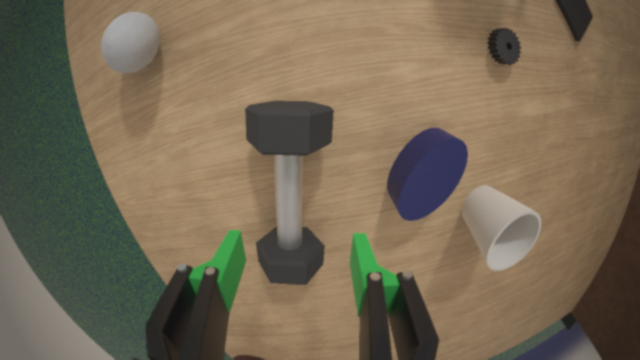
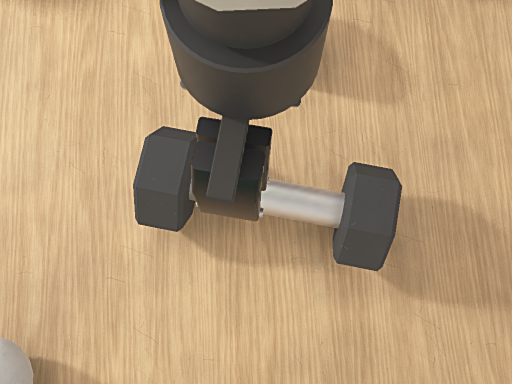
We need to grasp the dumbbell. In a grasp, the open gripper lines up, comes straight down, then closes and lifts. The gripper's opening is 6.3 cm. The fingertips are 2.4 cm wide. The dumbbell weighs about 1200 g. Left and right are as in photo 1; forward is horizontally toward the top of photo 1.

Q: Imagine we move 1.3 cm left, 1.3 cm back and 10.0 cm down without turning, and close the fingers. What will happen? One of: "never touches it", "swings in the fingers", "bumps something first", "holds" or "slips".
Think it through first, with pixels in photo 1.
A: Open fingertips: (258, 189) and (324, 190)
Their height above the table: 1.3 cm
Way in: clear.
The fingers overlap it by 2.9 cm from their tips.
Width at the pads: 2.3 cm
Once gripped, the pads press on it head-on.
Weight: about 1200 g
Center of mass: (288, 198), 0.0 cm horizontally from the middle of where it's gripped
The pads can hold that.
Answer: holds

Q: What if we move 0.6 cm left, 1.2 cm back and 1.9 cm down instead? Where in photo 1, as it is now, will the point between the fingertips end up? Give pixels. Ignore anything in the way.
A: (290, 244)

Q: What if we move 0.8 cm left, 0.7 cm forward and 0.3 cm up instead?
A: (280, 243)

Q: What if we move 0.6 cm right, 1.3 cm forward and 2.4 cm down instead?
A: (307, 208)

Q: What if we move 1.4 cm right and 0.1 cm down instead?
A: (320, 247)
